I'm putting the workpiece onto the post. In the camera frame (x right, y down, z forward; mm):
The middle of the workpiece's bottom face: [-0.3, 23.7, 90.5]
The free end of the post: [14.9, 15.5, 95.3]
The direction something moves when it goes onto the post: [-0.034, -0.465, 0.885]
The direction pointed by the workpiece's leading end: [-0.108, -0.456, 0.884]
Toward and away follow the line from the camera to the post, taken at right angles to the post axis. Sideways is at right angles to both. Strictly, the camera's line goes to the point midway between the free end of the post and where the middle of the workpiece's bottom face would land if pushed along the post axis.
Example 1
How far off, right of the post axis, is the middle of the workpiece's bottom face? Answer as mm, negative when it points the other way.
-16

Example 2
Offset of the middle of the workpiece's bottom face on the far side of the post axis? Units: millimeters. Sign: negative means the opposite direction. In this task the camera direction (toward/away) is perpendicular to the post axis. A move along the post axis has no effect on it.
3

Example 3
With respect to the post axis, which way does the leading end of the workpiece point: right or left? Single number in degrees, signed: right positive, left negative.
-4
